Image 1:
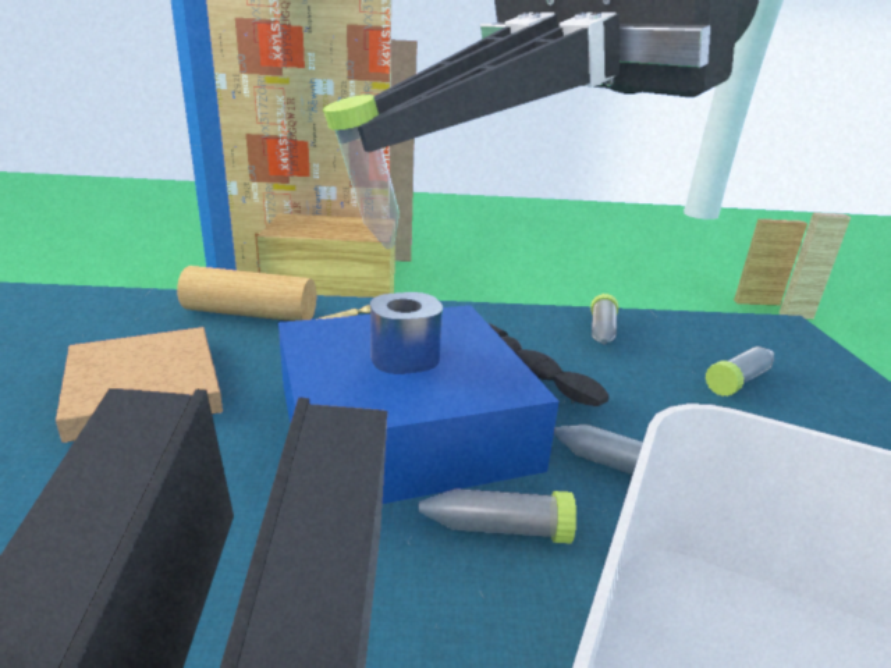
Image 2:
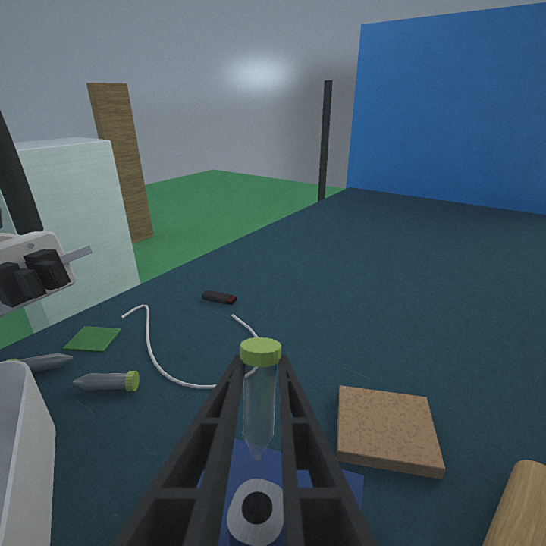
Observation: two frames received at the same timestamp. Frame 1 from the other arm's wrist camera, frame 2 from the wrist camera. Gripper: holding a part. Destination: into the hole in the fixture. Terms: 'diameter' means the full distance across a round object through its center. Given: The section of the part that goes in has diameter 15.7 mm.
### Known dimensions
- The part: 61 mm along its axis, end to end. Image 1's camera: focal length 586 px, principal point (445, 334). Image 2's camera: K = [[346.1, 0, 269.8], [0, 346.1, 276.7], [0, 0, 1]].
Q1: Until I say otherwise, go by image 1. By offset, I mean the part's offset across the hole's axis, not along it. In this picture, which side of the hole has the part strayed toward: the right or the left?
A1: It has strayed toward the left.
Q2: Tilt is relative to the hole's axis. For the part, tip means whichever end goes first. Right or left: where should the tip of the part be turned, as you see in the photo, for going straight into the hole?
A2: left
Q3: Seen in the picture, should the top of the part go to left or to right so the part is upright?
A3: right
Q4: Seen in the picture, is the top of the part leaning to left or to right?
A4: left
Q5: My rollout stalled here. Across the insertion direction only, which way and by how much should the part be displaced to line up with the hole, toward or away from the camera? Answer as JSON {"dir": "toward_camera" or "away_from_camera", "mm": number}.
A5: {"dir": "away_from_camera", "mm": 4}
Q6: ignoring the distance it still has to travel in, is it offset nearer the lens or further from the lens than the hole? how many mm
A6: nearer the lens, 4 mm
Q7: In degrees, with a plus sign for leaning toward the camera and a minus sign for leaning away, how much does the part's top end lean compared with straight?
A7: +7°
